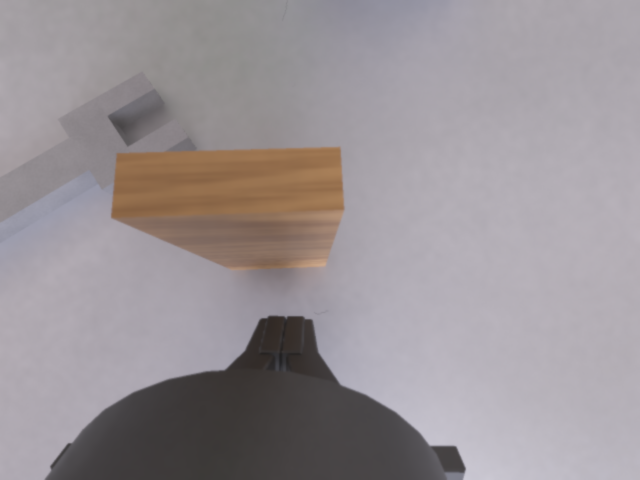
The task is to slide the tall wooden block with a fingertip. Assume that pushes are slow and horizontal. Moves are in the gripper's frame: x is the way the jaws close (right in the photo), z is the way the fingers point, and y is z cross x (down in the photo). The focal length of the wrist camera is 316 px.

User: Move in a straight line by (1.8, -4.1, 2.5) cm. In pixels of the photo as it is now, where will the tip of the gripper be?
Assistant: (333, 211)

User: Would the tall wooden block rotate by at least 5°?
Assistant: Yes.
